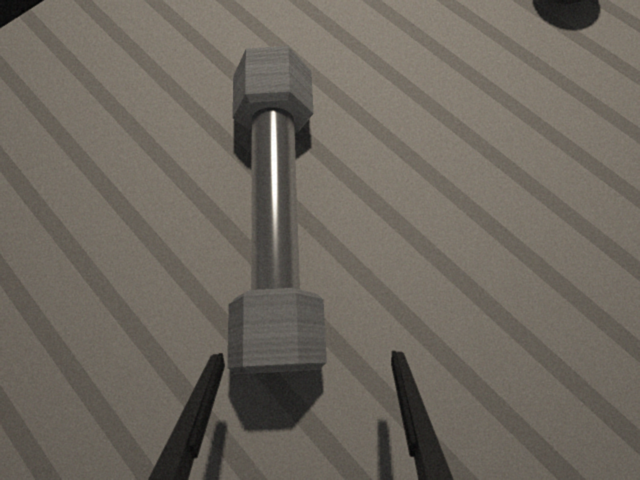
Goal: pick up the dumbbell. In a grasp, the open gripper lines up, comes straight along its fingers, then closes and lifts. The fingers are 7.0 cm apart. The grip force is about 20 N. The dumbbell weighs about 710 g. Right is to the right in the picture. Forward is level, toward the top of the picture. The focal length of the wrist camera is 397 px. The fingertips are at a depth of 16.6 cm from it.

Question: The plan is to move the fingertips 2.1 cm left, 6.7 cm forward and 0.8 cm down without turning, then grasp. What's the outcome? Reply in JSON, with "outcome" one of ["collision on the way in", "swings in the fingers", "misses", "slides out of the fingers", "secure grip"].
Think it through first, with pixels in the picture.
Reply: Open fingertips: (195, 217) and (337, 214)
Their height above the table: 3.2 cm
Way in: clear.
The fingers overlap it by 0.4 cm from their tips.
They meet a corner or a slope.
That's too steep for friction to hold.
Answer: {"outcome": "slides out of the fingers"}
